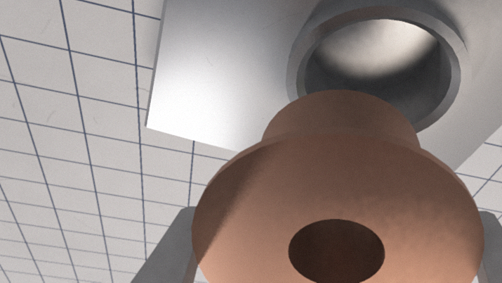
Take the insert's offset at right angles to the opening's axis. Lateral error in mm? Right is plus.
-10.5 mm
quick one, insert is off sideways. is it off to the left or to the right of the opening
to the left
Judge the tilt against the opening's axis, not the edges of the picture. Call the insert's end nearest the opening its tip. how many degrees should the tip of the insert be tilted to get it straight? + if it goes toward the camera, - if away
+13°
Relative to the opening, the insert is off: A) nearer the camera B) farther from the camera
B
